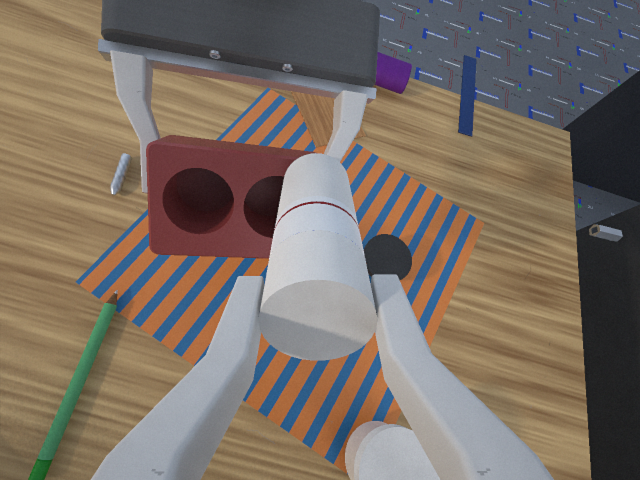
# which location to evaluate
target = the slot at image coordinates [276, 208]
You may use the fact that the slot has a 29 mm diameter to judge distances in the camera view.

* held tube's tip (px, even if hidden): (316,183)
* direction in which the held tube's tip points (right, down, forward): [0.01, -0.57, 0.82]
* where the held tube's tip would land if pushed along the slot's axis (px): (313,181)
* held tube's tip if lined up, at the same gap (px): (277,211)
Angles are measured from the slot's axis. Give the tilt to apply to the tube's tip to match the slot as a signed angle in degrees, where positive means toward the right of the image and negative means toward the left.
-12°
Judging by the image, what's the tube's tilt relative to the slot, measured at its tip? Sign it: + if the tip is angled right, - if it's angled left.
12°
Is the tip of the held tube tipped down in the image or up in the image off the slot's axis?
up
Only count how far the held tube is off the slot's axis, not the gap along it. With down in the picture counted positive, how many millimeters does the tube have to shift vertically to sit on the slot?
11.1 mm
